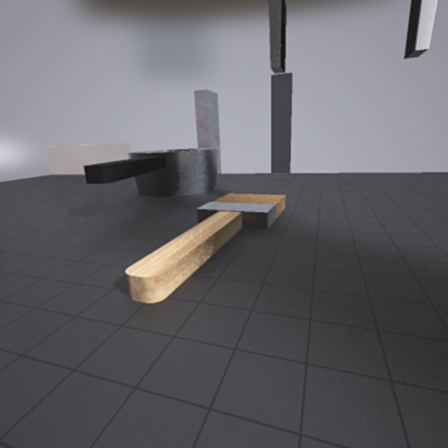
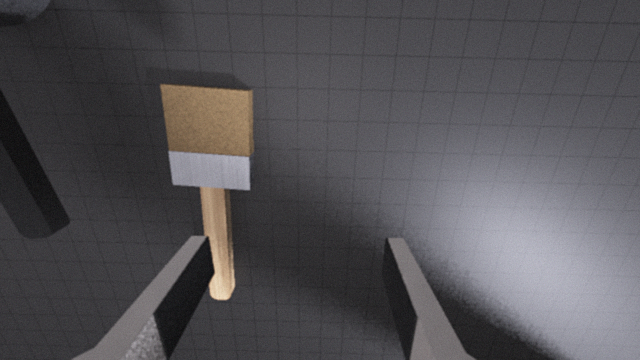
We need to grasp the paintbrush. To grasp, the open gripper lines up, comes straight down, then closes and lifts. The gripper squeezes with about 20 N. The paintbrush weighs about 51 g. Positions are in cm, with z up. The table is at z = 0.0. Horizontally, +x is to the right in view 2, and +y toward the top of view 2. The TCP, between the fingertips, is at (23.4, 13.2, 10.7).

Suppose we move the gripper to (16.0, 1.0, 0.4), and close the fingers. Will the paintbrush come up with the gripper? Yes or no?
Yes

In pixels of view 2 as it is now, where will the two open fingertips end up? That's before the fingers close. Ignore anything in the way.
(193, 293) and (270, 294)
